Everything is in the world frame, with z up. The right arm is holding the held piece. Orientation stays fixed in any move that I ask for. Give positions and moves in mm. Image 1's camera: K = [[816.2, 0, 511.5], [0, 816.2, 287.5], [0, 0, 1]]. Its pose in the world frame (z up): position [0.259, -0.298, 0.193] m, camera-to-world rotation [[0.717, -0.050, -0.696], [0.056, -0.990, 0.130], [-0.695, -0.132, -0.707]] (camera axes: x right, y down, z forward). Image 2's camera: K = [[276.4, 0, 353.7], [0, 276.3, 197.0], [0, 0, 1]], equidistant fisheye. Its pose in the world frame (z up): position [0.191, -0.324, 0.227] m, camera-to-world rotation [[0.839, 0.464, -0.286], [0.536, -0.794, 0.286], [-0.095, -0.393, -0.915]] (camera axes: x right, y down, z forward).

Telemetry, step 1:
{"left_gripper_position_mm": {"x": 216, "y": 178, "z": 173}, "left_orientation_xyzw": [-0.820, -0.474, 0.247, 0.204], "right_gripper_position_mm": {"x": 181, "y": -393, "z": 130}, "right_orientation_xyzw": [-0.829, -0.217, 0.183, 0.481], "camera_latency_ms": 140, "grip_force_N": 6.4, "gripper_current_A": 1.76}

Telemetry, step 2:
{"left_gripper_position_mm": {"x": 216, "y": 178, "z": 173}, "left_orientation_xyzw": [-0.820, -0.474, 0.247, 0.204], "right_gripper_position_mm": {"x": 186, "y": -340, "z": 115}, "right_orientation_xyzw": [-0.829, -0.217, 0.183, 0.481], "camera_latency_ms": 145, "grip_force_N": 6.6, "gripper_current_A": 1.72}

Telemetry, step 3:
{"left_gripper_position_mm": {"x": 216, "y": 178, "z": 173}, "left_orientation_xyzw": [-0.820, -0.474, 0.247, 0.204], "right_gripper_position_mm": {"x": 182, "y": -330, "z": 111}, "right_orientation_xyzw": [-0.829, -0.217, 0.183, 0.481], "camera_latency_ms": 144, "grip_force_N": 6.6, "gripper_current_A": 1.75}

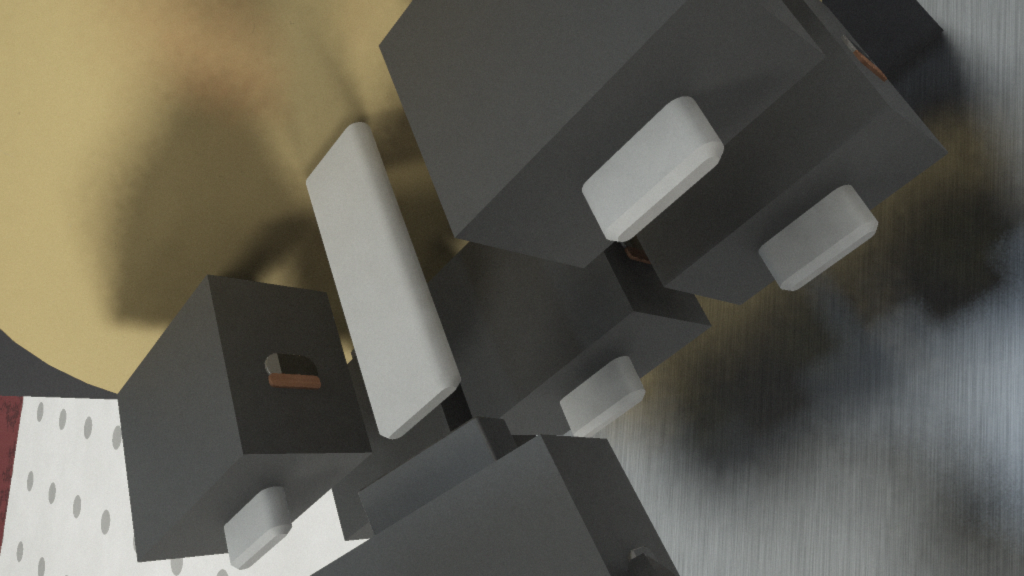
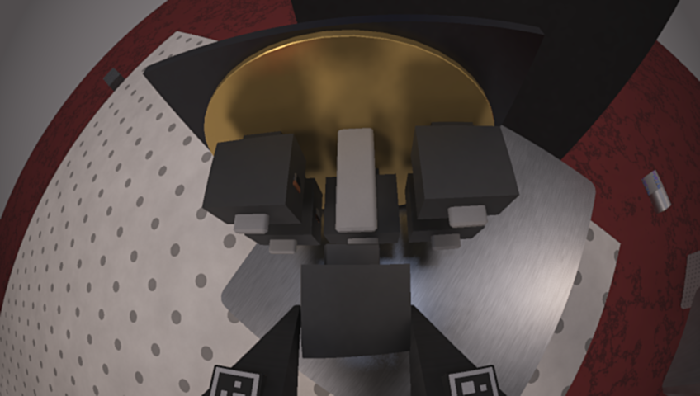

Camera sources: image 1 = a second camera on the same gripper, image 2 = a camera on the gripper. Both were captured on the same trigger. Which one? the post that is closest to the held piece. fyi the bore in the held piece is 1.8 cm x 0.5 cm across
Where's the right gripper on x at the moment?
182 mm
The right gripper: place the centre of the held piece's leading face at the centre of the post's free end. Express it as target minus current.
{"x": -1, "y": 6, "z": 1}
